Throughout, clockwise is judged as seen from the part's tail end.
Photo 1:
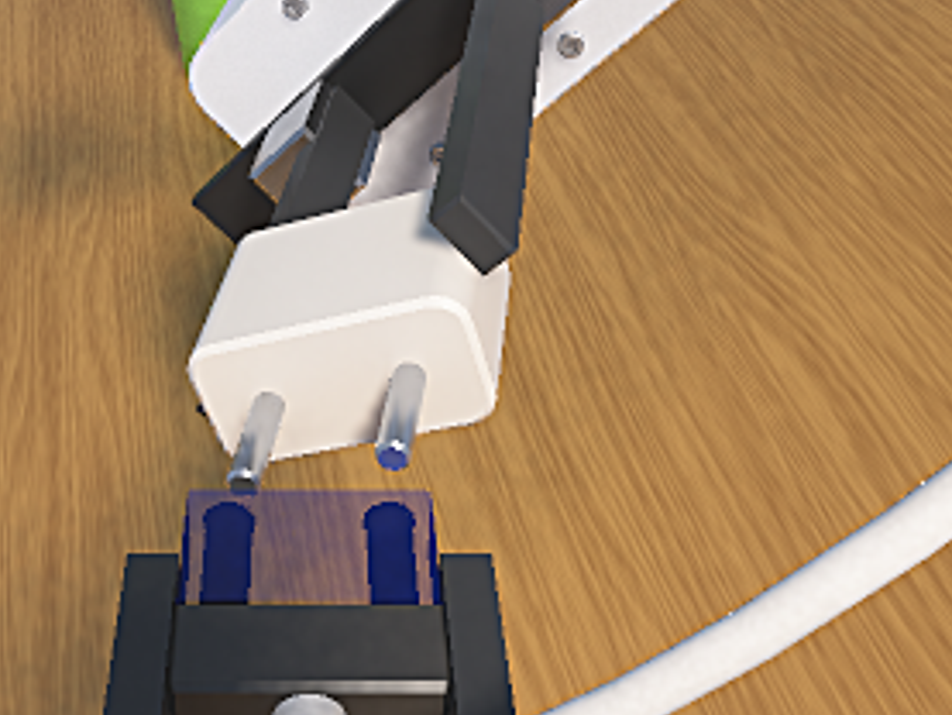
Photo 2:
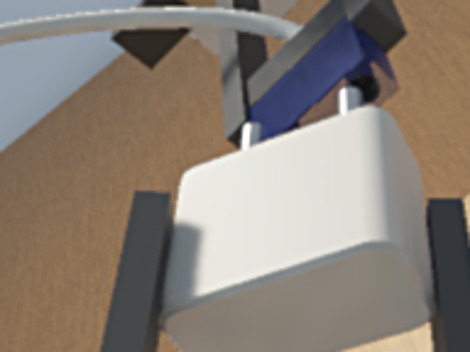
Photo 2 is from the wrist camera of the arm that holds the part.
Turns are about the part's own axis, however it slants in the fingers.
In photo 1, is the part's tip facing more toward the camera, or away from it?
toward
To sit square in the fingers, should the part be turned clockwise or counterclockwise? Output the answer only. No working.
clockwise
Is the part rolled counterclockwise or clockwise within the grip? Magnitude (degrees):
26 deg counterclockwise
